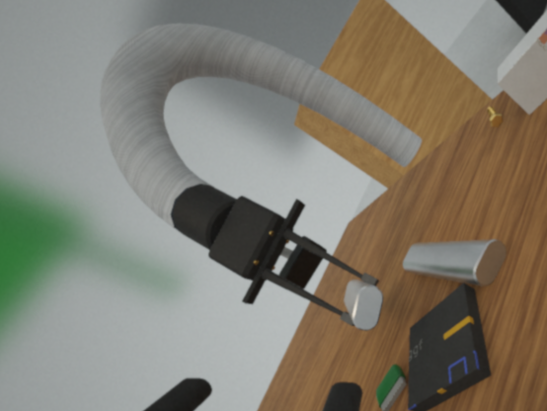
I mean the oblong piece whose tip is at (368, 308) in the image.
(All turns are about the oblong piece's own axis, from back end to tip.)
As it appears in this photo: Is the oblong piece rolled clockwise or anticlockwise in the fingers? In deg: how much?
15° anticlockwise
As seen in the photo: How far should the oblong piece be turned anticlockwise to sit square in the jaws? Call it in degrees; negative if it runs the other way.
-15
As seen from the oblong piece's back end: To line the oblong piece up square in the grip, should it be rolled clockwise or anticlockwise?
Anticlockwise
